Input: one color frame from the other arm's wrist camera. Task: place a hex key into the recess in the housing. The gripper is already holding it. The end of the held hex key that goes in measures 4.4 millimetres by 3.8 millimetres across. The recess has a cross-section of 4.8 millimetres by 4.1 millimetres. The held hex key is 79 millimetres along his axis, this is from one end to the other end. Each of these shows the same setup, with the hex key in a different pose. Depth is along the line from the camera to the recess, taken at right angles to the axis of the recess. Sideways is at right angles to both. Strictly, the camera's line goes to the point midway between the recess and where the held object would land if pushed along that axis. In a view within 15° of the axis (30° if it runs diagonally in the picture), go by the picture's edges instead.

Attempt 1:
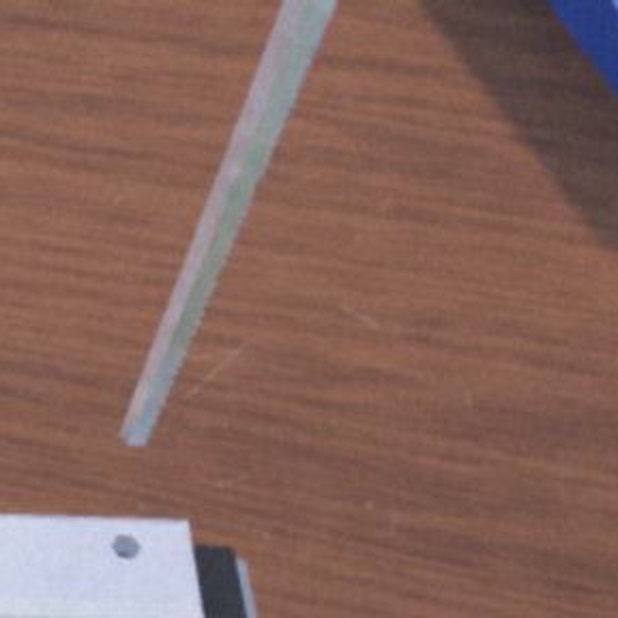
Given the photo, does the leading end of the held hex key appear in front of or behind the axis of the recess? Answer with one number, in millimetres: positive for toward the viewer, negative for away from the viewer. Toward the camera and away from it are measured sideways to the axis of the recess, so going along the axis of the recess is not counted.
-9.4

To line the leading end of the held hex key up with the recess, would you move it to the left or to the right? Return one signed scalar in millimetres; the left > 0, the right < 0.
-4.4

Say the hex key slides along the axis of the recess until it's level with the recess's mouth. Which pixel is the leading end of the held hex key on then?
(115, 489)

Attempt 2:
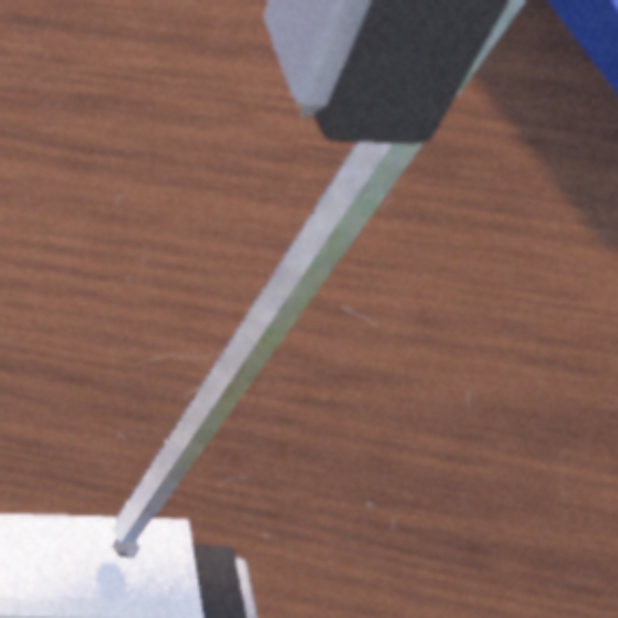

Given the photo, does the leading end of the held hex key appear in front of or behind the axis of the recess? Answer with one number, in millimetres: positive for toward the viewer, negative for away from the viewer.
3.3

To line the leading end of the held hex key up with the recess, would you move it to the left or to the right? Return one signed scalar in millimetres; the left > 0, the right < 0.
-0.8

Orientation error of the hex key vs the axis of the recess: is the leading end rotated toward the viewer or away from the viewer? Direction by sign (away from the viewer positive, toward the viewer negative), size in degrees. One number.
0

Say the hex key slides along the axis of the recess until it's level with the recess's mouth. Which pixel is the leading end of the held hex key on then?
(113, 561)

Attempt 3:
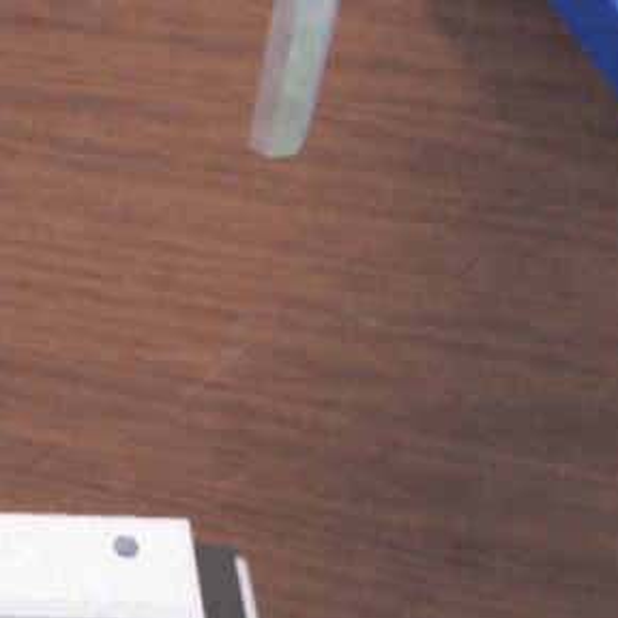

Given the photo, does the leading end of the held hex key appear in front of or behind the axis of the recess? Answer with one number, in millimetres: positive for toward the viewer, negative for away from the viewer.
1.6

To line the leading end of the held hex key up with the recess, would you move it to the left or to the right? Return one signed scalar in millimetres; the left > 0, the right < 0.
-0.9

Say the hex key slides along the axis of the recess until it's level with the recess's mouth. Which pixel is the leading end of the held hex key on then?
(116, 552)

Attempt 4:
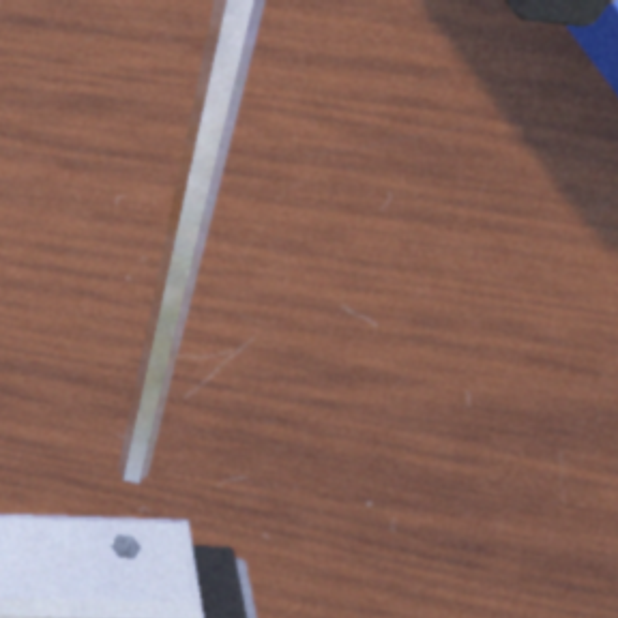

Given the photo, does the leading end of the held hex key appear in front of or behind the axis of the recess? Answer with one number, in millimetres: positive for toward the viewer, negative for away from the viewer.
-8.3

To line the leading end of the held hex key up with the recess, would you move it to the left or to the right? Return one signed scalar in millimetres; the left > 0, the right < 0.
-3.0

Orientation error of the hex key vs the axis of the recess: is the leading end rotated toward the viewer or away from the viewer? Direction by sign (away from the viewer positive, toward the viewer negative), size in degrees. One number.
-7

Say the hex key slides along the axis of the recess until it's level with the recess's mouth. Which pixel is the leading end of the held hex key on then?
(123, 498)

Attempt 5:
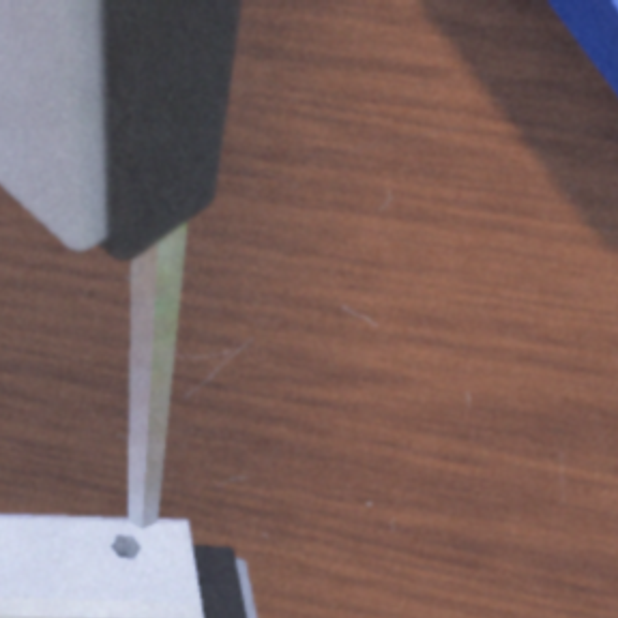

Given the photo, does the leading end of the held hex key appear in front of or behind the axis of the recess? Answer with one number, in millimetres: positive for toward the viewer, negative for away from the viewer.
2.2

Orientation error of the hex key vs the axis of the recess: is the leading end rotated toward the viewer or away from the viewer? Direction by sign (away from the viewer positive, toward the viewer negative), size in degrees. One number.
14

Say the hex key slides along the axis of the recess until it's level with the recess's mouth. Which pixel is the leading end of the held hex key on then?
(124, 559)

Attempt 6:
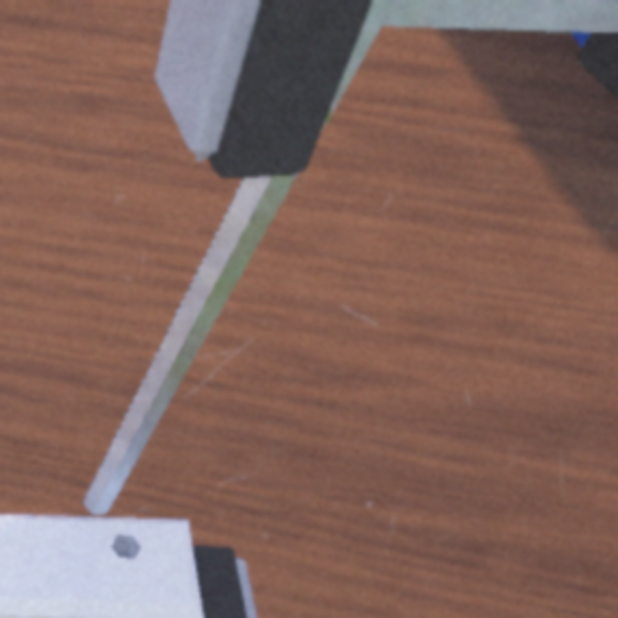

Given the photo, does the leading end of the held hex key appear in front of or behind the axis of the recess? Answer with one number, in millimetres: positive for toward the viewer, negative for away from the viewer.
-5.0

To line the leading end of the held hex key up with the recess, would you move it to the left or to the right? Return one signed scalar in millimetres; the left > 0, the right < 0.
-6.3

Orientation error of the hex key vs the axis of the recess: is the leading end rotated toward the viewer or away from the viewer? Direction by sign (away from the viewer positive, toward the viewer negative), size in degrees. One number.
3

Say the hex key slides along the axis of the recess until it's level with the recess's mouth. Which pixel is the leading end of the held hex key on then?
(95, 507)

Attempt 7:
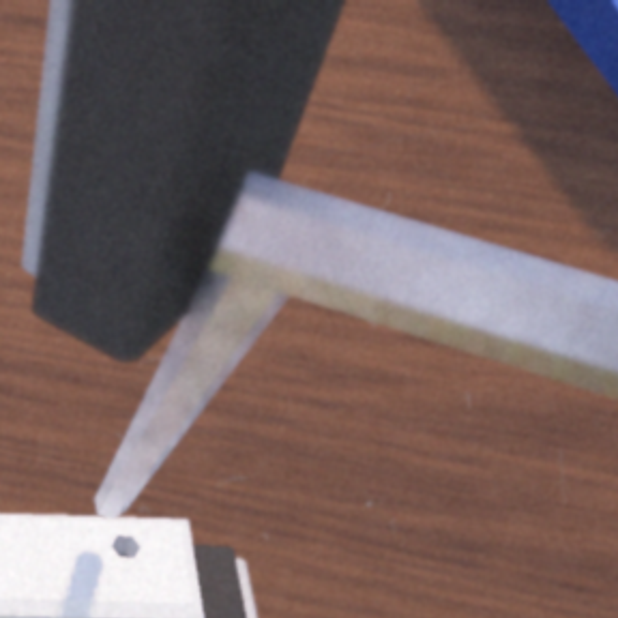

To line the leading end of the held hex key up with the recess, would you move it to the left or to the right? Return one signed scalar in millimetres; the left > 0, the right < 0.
-4.2

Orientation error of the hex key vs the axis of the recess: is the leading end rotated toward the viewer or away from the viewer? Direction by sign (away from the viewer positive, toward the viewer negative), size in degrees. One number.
25

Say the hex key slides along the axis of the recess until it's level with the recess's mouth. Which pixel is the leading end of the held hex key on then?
(96, 545)

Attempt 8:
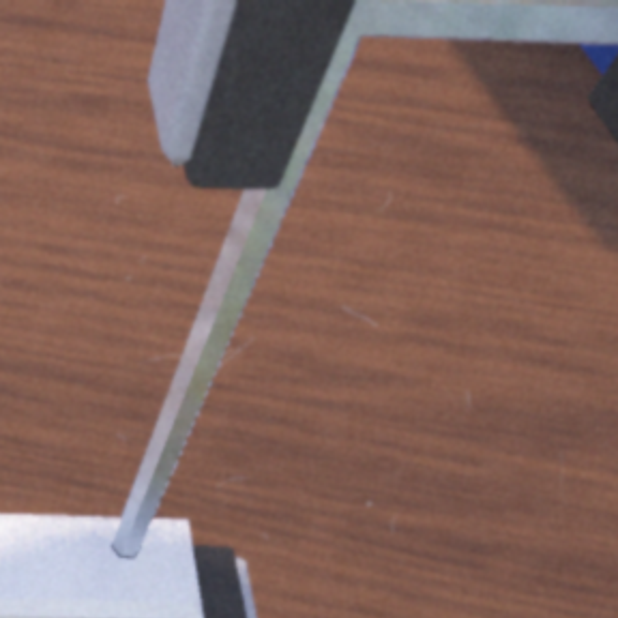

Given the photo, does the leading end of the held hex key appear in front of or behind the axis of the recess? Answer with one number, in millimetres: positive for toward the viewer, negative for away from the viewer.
0.0

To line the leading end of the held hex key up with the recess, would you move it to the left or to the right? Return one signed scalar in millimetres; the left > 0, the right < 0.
0.0

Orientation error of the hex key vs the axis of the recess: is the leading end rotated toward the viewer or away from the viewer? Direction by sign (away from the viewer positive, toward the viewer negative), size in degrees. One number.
0

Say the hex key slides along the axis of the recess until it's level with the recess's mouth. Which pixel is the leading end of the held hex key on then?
(125, 546)
